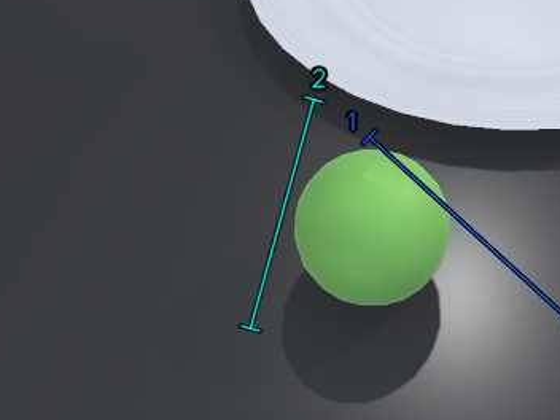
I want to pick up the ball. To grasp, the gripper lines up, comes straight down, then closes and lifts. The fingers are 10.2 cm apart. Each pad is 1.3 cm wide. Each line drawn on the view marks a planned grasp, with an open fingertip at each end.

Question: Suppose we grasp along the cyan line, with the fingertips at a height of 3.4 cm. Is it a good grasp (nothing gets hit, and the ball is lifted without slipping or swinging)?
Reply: No
